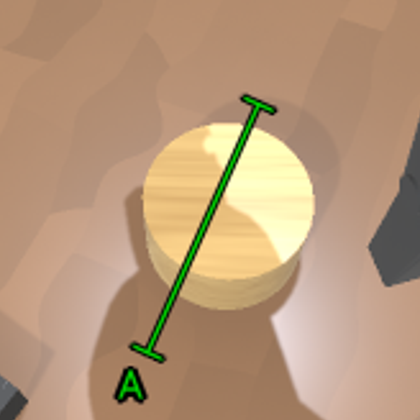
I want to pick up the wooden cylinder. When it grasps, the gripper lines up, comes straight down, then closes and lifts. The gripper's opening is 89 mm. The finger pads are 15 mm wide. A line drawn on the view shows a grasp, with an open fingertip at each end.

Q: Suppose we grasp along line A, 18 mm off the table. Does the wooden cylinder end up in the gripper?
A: Yes
